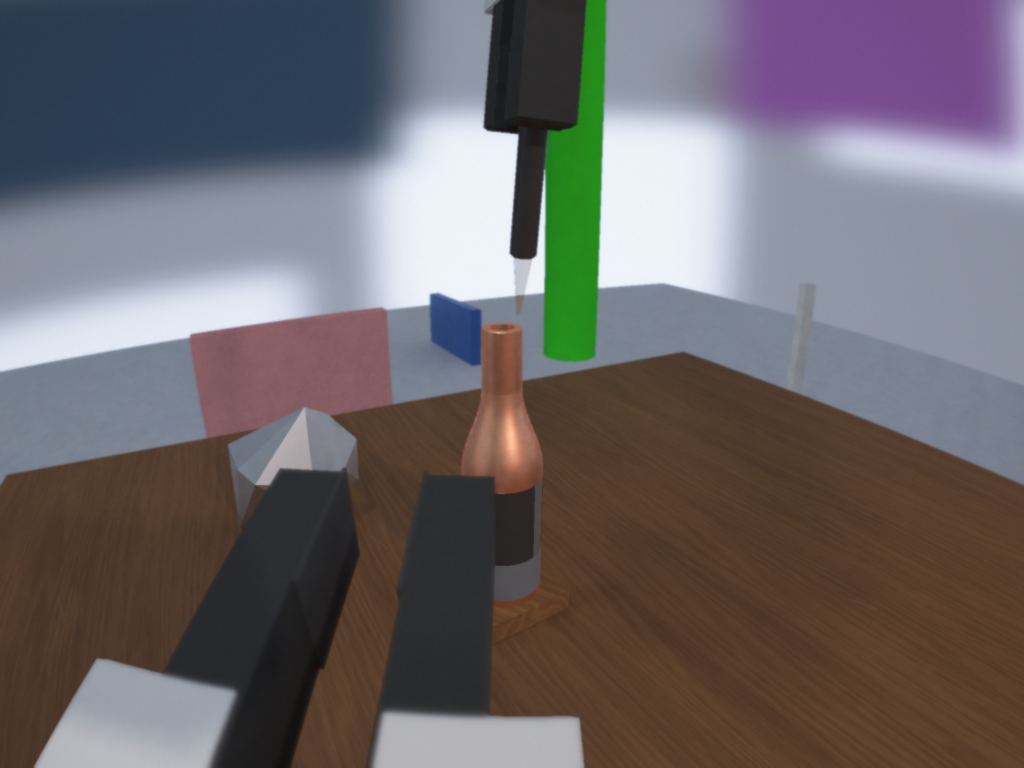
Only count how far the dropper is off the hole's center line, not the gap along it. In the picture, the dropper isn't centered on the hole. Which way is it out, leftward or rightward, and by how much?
Rightward, 6.7 mm
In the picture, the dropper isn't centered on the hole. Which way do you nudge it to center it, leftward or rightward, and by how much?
Leftward, 6.7 mm
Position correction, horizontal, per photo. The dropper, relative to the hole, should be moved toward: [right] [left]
Left
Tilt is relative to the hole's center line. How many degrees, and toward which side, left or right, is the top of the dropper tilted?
4.0 degrees, right
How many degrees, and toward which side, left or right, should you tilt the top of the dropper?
4.0 degrees, left
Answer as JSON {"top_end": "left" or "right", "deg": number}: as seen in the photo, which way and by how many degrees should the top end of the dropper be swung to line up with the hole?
{"top_end": "left", "deg": 4.0}
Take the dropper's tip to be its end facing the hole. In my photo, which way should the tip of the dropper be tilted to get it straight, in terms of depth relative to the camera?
Toward the camera
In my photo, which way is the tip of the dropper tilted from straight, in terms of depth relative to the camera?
Away from the camera
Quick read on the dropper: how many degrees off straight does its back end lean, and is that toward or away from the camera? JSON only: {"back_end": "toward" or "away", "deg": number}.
{"back_end": "toward", "deg": 9.2}
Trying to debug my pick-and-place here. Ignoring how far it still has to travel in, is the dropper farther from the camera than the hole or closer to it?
Farther
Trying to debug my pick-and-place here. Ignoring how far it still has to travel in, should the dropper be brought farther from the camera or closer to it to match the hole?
Closer
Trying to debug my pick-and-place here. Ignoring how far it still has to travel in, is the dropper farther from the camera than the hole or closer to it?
Farther
